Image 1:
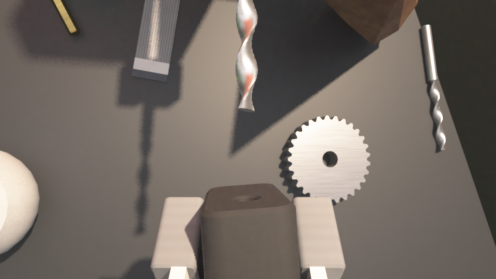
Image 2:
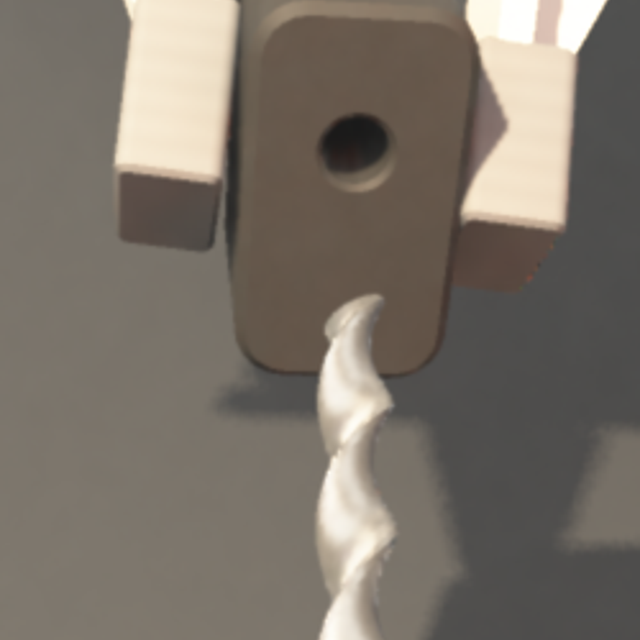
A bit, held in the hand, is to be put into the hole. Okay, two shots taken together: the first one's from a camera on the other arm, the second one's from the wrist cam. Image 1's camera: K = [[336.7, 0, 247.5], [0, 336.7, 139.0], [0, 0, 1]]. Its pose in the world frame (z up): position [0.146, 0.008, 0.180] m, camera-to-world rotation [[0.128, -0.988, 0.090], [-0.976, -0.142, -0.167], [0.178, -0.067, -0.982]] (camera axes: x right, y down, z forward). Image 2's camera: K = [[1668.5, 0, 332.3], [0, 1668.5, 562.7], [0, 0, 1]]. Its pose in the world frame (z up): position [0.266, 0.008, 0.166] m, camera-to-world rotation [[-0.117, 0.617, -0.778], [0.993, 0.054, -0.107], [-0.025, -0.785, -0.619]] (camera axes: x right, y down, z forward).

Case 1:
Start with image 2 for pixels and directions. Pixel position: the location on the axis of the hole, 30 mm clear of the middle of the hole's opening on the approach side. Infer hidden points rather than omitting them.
(403, 315)
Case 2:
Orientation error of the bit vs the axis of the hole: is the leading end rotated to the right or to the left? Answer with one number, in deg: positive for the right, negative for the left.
7
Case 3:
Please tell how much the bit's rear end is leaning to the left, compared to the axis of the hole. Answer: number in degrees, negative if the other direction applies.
7
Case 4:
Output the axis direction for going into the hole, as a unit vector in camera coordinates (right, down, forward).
[-0.09, -0.56, 0.82]
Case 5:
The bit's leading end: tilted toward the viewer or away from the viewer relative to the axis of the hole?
toward
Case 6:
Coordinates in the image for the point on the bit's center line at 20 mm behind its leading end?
(356, 494)
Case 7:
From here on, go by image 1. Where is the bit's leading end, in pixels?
(246, 110)
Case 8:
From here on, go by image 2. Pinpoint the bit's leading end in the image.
(354, 315)
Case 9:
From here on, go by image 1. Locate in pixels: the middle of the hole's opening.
(246, 198)
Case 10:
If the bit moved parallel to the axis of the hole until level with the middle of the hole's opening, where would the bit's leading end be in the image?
(252, 193)
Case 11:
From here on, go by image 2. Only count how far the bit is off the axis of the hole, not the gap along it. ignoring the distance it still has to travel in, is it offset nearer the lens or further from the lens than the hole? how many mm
further from the lens, 4.5 mm
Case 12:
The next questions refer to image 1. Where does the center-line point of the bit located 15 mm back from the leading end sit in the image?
(246, 48)
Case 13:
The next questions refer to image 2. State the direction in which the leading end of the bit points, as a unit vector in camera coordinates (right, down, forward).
[0.00, -0.68, 0.73]
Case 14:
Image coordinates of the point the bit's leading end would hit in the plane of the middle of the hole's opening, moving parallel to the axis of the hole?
(330, 213)
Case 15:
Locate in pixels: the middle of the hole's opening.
(357, 153)
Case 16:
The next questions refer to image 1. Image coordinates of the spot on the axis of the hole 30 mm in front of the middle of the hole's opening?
(236, 58)
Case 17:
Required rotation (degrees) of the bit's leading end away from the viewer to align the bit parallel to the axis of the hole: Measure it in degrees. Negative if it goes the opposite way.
10
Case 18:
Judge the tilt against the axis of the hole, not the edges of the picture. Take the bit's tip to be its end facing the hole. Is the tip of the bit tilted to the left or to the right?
The tip is tilted to the left.
